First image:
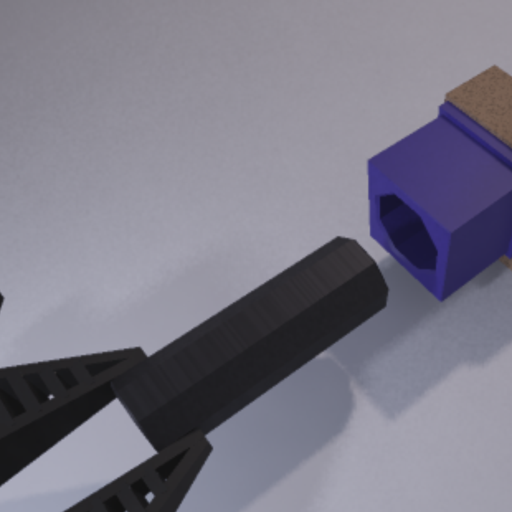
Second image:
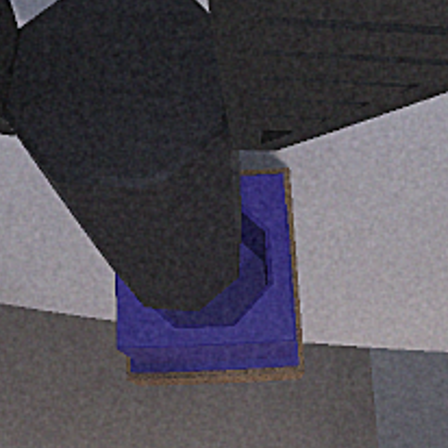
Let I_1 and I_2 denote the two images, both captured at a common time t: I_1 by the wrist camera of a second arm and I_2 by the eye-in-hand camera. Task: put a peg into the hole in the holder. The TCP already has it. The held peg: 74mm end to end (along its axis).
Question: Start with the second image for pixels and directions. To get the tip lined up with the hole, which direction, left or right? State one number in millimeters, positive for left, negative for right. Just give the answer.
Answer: -3.2

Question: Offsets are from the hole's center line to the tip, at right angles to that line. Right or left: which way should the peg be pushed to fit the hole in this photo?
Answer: It should be pushed to the right.

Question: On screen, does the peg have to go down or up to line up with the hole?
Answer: Up

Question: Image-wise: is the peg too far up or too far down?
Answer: Too far down
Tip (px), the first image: (364, 270)
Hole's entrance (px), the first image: (405, 234)
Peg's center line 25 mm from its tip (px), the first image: (294, 316)
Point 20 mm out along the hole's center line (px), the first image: (355, 268)
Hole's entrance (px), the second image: (201, 259)
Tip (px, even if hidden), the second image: (177, 248)
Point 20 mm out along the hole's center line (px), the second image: (194, 235)
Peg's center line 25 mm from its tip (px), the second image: (163, 210)
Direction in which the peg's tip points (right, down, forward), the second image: [-0.04, 0.44, 0.90]
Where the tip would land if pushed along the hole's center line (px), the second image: (186, 270)
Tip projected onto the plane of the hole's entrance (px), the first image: (412, 236)
